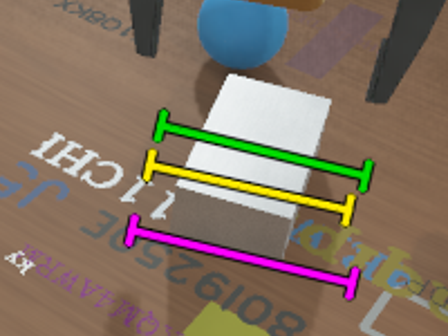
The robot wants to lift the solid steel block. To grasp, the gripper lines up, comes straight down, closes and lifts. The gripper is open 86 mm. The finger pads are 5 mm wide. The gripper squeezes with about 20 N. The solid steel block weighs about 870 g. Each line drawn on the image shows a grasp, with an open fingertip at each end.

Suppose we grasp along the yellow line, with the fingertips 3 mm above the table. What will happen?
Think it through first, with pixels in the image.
Open fingertips: [149, 165] and [348, 210]
Way in: clear.
The fingers overlap it by 26 mm from their tips.
Width at the pads: 46 mm
Once gripped, the pads press on it about 5° from head-on.
Weight: about 870 g
Center of mass: [252, 167], 1 mm horizontally from the middle of where it's gripped
The pads can hold that.
Answer: It's held firmly, and lifts cleanly.
